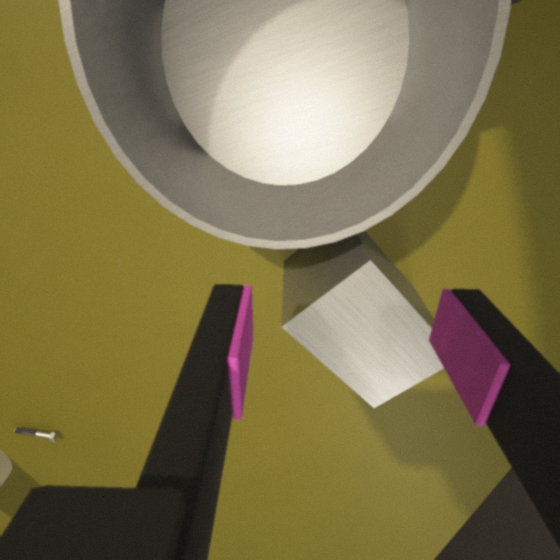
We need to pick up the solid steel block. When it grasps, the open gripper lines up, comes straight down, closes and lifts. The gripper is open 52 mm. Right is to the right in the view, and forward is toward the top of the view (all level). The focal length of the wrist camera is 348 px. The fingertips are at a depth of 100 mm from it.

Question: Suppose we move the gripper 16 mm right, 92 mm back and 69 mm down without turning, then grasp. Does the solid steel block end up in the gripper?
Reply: No.

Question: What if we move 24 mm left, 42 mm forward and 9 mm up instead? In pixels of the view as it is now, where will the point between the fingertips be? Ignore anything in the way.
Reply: [252, 170]

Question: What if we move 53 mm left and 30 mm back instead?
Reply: [176, 386]

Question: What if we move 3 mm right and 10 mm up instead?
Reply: [358, 334]

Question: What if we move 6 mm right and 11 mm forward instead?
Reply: [368, 280]
